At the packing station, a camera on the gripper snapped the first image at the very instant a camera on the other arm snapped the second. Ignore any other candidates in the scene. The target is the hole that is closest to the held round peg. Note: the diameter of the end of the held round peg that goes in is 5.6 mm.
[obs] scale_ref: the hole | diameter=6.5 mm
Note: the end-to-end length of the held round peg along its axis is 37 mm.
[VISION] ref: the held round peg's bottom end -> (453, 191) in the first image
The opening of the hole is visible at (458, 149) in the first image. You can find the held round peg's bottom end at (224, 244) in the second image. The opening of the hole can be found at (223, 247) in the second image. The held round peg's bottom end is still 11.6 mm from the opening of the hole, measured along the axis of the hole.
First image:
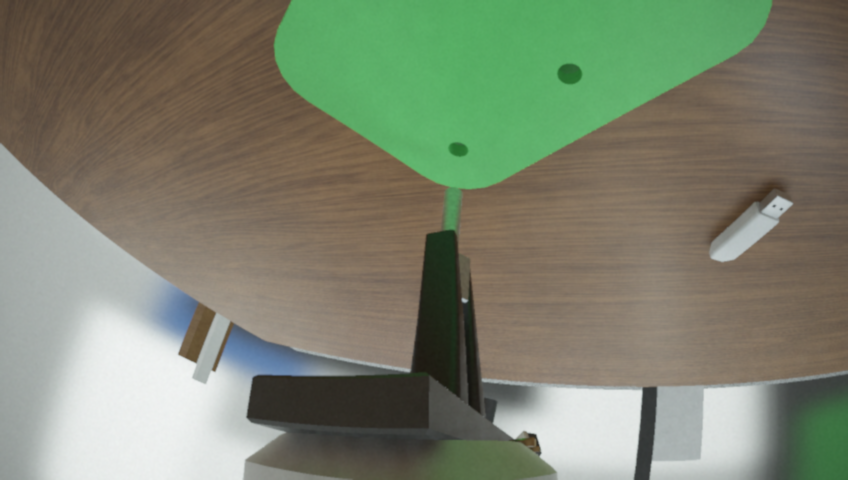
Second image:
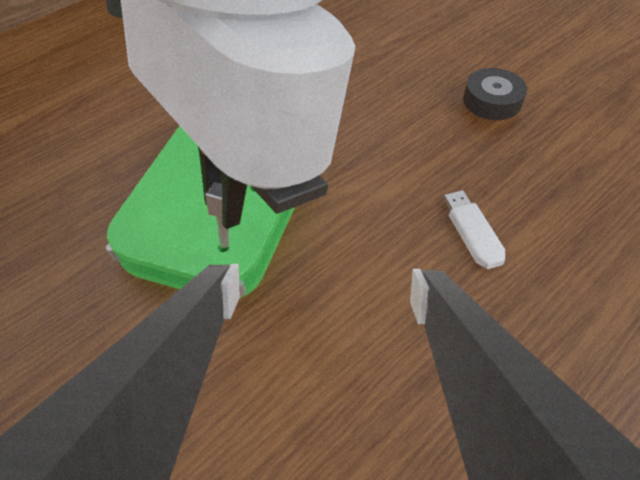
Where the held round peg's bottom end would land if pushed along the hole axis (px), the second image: (228, 257)

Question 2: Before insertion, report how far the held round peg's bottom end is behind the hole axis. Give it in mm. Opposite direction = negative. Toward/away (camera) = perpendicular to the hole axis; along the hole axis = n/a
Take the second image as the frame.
-7

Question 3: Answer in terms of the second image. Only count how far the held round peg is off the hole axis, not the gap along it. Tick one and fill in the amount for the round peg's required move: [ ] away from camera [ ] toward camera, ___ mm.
Away from camera, 7 mm
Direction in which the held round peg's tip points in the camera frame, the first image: [0.11, -0.83, 0.54]

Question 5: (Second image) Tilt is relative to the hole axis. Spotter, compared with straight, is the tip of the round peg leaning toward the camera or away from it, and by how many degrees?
Toward the camera, 2°

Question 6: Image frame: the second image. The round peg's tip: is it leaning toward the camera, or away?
toward
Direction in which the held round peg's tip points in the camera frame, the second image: [-0.08, 0.65, 0.76]
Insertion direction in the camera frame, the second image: [0.02, 0.59, 0.80]

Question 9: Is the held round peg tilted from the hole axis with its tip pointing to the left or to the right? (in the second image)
Left

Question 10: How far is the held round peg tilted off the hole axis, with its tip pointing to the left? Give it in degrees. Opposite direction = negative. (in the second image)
+6
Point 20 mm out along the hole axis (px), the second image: (216, 223)
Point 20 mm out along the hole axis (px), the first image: (446, 198)
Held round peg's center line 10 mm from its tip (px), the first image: (451, 217)
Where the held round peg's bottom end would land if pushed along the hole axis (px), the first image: (459, 164)
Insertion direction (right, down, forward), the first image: [0.22, -0.83, 0.50]
